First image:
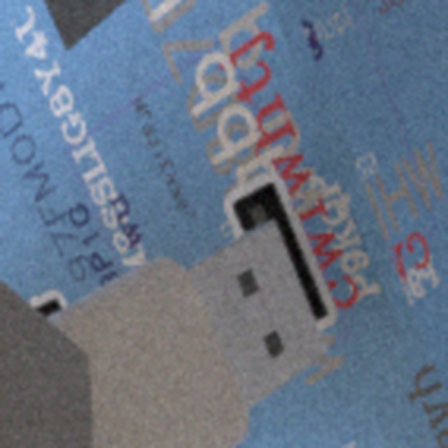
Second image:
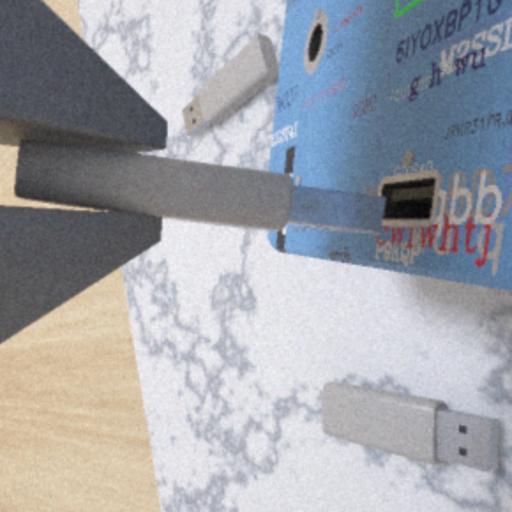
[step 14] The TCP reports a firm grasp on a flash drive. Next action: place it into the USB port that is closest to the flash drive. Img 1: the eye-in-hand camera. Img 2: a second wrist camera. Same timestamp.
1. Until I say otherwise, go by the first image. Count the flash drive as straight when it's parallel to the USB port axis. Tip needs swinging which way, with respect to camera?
Away from the camera.

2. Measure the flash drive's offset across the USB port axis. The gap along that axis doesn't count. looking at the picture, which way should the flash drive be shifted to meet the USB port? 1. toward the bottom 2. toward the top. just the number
2

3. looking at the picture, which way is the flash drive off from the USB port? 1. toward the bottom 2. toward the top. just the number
1

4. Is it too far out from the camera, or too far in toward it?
Too far in toward the camera, 1.9 mm.

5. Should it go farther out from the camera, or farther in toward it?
Farther out from the camera, 1.9 mm.

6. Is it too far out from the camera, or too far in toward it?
Too far in toward the camera, 1.9 mm.
